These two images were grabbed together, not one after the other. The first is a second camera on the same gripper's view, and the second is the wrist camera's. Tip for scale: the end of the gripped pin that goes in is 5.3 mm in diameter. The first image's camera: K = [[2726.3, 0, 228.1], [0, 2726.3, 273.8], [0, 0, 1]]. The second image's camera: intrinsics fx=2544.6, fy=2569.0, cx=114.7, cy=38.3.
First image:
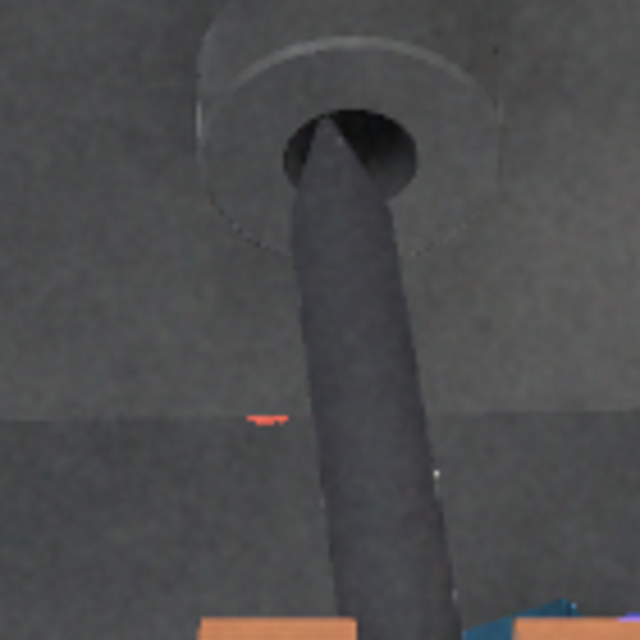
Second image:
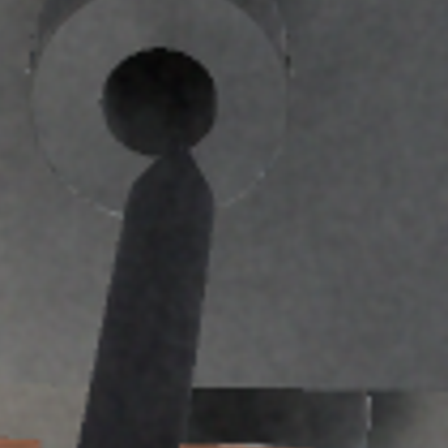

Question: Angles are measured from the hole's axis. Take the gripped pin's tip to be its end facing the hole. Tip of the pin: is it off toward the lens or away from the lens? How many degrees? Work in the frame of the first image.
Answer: Away from the lens, 2°

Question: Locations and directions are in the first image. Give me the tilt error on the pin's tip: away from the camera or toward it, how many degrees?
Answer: Away from the camera, 2°

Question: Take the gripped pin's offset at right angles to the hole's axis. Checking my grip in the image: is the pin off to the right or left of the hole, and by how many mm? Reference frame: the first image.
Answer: Left, 1.3 mm

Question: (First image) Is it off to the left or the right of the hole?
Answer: left

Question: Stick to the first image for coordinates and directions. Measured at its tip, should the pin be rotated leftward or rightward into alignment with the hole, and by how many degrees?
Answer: Rightward, 5°

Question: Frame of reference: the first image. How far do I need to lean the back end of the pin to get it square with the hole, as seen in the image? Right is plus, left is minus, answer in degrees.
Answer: -5°

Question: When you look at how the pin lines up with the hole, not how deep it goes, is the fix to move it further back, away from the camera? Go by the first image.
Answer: Yes
